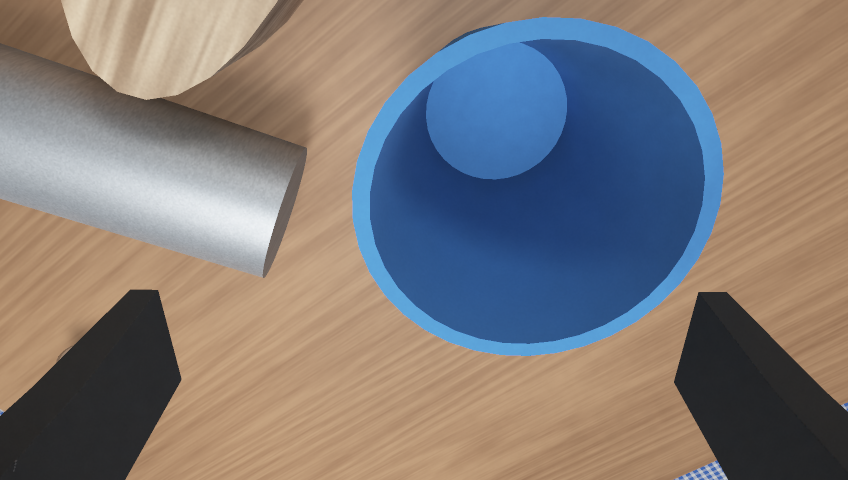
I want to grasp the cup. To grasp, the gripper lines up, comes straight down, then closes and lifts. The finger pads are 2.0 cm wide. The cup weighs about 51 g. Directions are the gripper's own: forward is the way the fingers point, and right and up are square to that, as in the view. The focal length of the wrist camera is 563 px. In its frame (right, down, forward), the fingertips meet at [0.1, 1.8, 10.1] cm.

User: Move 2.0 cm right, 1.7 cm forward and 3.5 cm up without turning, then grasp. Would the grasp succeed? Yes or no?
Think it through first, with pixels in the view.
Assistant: Open fingertips: [280, 120] and [804, 121]
Their height above the table: 8.0 cm
Way in: clear.
Between the pads: nothing. They close 0.4 cm short of it.
Answer: No

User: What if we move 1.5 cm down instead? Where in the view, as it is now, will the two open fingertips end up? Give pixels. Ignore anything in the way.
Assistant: [187, 400] and [668, 402]

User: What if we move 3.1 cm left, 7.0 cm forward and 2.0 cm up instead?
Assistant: [143, 117] and [482, 117]

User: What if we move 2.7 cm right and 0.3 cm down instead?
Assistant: [320, 351] and [828, 353]

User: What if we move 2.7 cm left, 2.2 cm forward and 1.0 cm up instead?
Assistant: [74, 229] and [520, 231]
